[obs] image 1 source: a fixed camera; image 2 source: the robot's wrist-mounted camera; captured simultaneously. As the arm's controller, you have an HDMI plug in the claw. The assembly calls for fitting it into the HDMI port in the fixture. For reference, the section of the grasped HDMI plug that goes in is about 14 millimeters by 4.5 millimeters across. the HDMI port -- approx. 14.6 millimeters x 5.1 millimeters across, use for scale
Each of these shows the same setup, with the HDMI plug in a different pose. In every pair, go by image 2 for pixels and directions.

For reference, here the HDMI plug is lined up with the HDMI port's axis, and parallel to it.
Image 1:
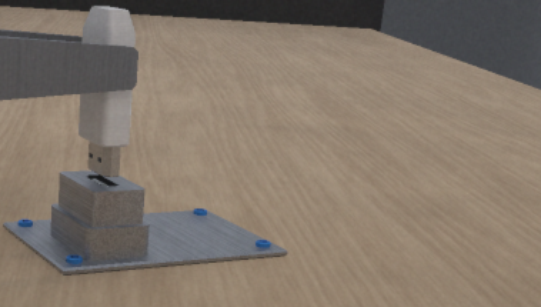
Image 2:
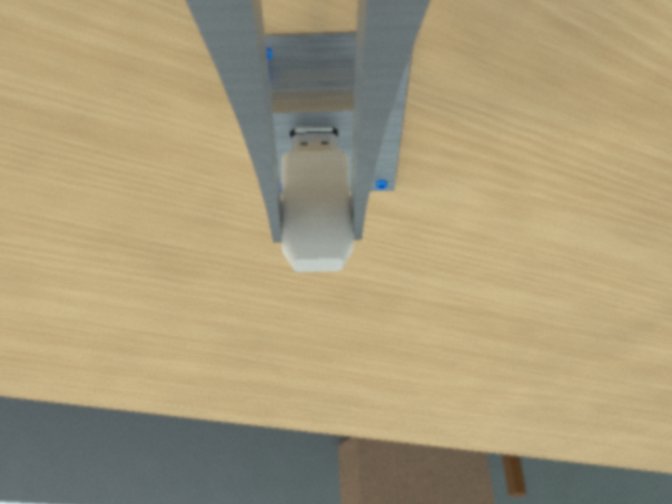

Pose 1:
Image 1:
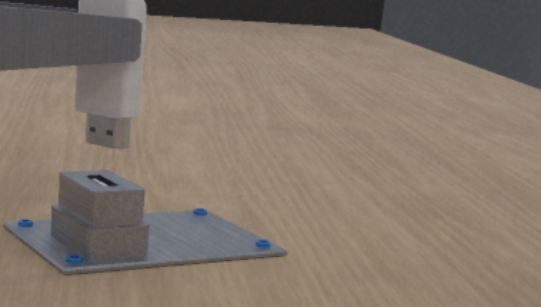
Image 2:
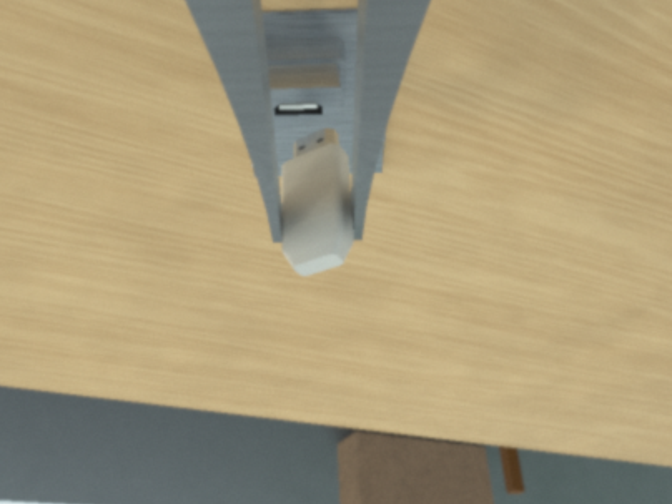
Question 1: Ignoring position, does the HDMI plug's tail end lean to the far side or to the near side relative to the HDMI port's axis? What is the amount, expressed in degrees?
0°

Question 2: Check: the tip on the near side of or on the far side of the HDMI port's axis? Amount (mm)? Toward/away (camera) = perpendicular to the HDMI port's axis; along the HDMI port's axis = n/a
far side, 3 mm

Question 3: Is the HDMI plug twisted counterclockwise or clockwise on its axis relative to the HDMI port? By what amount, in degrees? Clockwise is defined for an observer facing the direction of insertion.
counterclockwise, 28°
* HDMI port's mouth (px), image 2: (298, 108)
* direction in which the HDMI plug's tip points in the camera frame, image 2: [-0.03, -0.87, 0.50]
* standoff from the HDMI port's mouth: 9 mm
